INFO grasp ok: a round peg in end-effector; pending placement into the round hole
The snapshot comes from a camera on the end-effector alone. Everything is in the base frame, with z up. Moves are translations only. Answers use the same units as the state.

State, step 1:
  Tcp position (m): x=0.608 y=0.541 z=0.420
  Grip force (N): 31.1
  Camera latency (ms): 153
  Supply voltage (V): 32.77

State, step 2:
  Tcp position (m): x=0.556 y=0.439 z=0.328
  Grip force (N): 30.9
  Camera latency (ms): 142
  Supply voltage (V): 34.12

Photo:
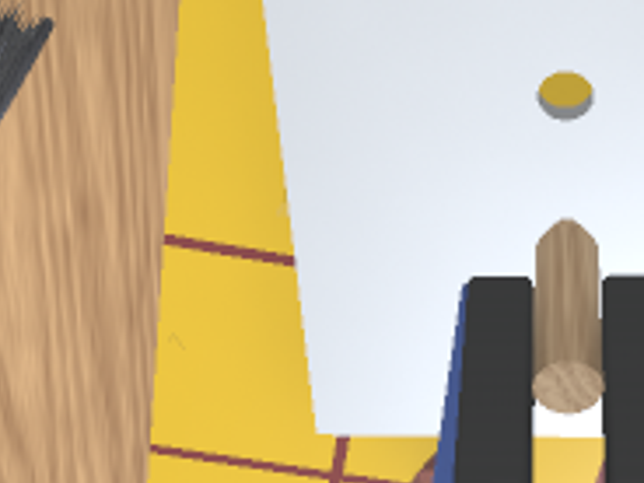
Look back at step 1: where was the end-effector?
x=0.608 y=0.541 z=0.420
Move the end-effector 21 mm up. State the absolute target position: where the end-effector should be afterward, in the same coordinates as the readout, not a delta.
x=0.556 y=0.439 z=0.349
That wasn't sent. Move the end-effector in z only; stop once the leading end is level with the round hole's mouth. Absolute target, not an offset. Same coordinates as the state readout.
x=0.556 y=0.439 z=0.296
